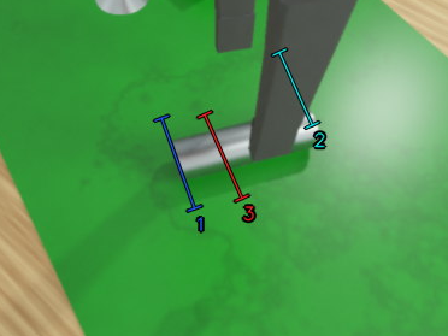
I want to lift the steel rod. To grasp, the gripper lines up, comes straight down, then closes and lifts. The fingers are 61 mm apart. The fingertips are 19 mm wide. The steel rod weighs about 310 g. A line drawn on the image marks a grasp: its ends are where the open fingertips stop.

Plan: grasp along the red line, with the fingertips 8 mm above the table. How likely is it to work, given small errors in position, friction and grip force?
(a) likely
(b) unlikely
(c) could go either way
a
